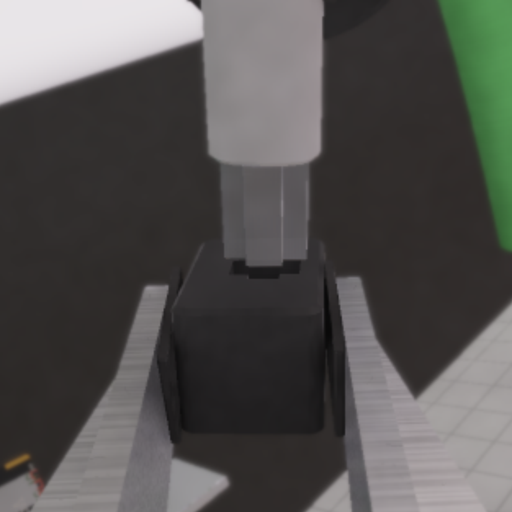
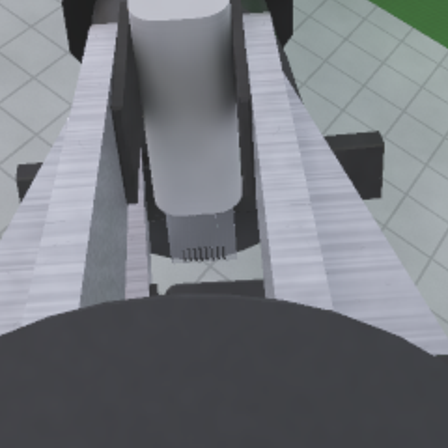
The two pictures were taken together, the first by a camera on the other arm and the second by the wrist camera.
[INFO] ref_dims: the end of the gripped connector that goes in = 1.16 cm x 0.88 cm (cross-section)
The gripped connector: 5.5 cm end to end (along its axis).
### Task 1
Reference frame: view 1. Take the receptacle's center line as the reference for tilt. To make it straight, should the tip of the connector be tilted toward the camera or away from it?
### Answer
The tip should be tilted 7° toward the camera.

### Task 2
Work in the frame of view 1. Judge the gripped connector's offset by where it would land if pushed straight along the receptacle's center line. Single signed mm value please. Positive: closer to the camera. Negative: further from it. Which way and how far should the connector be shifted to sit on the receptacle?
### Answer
-19.1
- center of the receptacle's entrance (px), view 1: (265, 267)
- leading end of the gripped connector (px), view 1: (267, 250)
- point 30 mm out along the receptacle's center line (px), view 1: (258, 89)
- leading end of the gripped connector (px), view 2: (204, 247)
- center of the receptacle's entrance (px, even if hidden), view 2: (221, 374)
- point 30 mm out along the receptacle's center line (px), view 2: (216, 277)
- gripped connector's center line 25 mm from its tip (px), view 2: (194, 146)
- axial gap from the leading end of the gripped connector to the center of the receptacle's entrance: 0.0097 m
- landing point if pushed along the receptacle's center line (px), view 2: (206, 277)
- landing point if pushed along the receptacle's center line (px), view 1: (269, 311)

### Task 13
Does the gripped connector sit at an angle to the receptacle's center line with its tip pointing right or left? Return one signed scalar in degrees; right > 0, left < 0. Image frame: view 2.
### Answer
+1

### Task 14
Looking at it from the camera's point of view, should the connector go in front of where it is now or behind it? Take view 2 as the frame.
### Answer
front

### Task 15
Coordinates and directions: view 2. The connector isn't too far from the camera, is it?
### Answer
Yes, it is.
